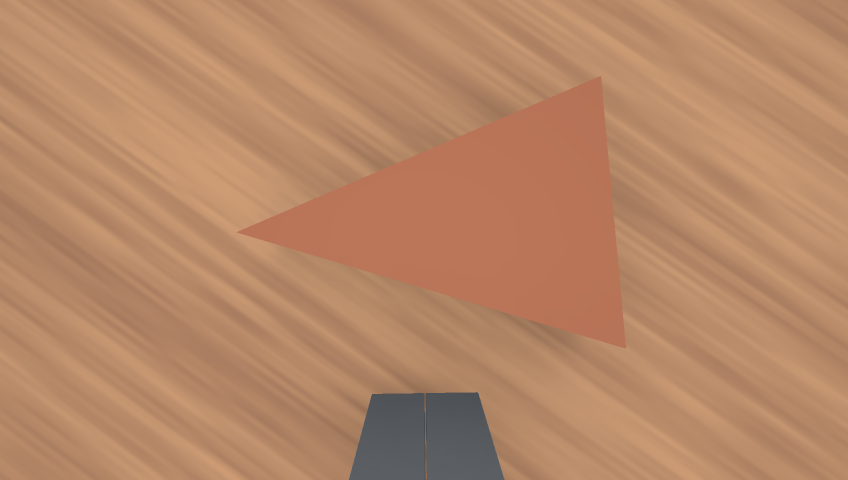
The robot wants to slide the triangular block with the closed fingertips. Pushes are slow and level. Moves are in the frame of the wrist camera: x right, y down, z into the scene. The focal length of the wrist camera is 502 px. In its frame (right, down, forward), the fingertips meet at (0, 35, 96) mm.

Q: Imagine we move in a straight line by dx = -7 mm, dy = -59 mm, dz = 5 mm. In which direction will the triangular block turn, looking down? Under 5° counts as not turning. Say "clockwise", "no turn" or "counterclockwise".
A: clockwise

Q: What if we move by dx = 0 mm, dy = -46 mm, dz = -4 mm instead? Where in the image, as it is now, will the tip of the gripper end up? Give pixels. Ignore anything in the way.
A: (425, 183)
